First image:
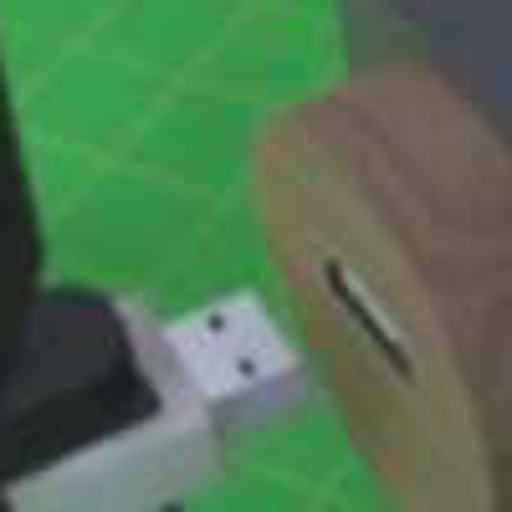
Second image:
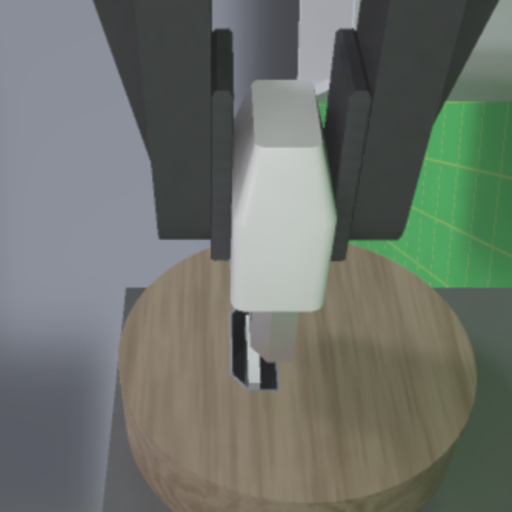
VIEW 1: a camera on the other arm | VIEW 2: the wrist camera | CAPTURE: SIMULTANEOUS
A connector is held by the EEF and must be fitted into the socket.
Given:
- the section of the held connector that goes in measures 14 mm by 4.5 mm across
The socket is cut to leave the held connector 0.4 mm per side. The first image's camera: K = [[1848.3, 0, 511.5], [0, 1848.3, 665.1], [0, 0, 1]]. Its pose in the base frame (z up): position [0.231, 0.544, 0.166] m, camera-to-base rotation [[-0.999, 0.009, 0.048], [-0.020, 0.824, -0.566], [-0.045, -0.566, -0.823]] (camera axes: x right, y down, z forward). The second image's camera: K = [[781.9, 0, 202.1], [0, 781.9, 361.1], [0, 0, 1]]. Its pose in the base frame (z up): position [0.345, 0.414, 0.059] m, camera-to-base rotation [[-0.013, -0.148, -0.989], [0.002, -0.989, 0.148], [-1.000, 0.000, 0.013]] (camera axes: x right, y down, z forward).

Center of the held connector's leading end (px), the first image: [281, 344]
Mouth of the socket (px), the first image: [366, 315]
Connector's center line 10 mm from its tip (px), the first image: [174, 390]
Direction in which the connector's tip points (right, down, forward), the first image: [0.87, -0.43, 0.25]
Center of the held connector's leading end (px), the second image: [268, 315]
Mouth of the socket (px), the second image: [253, 343]
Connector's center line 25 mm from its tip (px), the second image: [284, 123]
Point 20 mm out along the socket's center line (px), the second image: [260, 211]
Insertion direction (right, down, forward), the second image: [0.01, 0.66, 0.75]
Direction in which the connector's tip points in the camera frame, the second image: [0.01, 0.63, 0.78]
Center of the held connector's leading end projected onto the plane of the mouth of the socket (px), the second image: [265, 357]
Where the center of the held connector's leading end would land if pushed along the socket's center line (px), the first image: [355, 310]

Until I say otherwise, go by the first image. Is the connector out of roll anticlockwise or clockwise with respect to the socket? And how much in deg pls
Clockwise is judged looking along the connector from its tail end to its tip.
0°

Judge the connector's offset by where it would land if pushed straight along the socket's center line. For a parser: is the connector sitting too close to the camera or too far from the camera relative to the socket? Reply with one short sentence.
It is too far from the camera.

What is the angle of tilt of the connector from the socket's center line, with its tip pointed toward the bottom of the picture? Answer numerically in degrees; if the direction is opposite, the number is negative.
1

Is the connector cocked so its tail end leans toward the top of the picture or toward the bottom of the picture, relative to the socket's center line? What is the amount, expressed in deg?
Up, 1°
